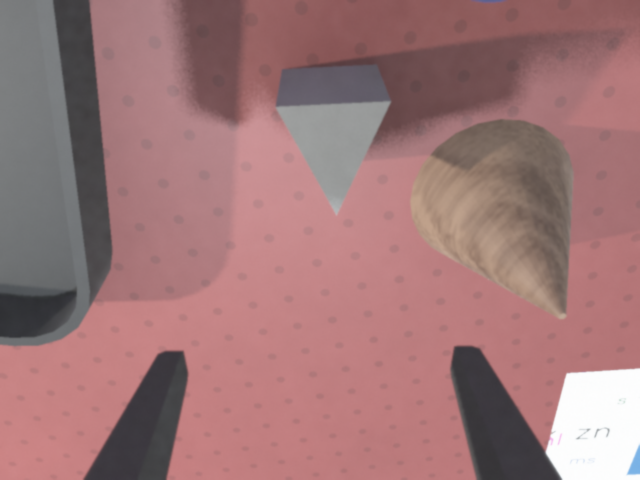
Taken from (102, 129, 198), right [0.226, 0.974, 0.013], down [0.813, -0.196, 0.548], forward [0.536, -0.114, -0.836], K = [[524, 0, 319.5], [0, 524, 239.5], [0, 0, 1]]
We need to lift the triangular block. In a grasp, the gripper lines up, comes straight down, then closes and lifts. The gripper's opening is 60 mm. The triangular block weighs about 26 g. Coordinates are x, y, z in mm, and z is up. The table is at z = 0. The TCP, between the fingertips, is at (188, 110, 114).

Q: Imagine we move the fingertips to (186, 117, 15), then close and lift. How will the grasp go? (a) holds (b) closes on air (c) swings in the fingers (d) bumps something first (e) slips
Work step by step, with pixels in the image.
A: Open fingertips: (253, 163) and (411, 161)
Their height above the table: 15 mm
Way in: clear.
The fingers overlap it by 26 mm from their tips.
Width at the pads: 13 mm
Once gripped, the pads press on it about 25° from head-on.
Weight: about 26 g
Center of mass: (332, 121), 18 mm horizontally from the middle of where it's gripped
The pads can hold that.
Answer: a
